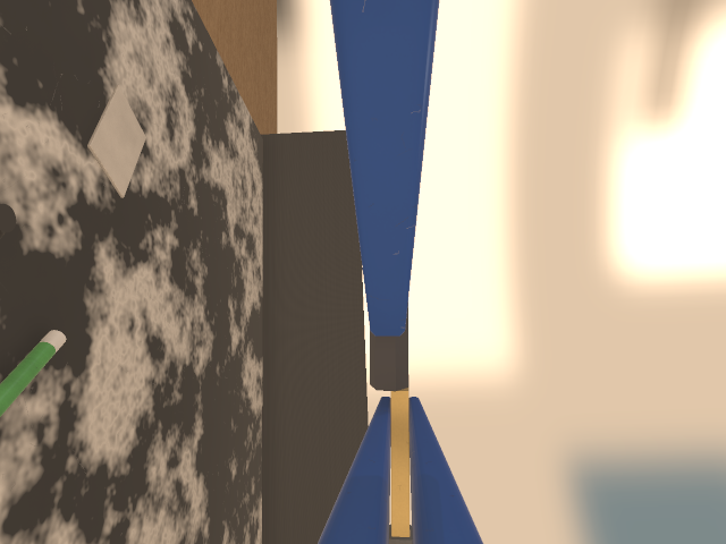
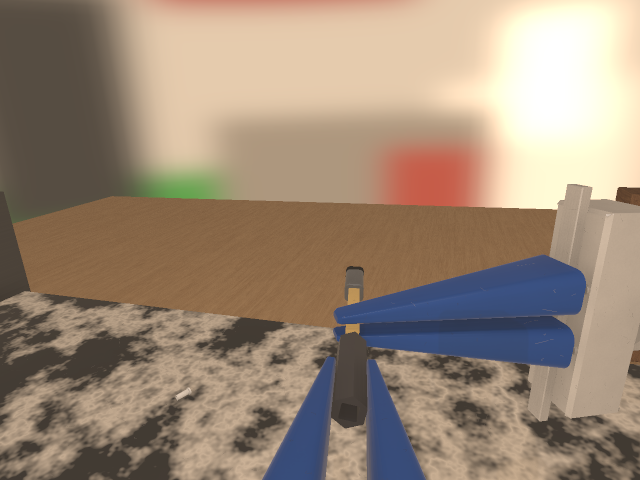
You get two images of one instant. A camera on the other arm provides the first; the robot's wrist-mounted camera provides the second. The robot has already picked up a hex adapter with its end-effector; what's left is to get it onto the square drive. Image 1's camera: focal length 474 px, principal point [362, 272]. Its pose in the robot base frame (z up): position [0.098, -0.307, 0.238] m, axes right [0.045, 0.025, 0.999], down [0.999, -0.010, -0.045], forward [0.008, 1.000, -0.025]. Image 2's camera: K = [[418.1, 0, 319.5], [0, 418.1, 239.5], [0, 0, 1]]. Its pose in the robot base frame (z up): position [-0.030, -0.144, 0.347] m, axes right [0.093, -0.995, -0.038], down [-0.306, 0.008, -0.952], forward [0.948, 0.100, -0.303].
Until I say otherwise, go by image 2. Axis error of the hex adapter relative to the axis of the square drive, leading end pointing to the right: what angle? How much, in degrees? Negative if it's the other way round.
0
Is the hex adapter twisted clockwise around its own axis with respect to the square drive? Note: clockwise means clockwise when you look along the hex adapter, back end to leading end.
Yes
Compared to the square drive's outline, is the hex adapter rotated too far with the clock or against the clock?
with
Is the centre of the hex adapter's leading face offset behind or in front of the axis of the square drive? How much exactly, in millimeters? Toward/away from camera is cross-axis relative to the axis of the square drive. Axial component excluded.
Behind, 3.8 mm
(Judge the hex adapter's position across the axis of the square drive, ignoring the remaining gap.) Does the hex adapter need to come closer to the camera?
Yes.
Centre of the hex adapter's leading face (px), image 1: [389, 386]
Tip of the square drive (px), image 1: [399, 388]
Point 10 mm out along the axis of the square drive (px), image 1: [399, 360]
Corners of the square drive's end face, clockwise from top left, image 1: [391, 386], [408, 386], [409, 391], [390, 391]
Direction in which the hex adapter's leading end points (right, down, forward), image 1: [0.01, 1.00, 0.01]
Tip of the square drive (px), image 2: [352, 336]
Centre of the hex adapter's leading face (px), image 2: [351, 344]
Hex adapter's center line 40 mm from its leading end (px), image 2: [349, 398]
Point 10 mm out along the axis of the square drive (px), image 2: [351, 347]
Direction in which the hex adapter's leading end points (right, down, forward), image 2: [0.09, -0.27, 0.96]
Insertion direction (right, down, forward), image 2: [0.09, -0.27, 0.96]
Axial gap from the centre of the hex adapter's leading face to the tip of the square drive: 0.7 mm
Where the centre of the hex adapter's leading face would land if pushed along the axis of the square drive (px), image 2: [351, 343]
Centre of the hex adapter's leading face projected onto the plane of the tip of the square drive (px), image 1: [389, 388]
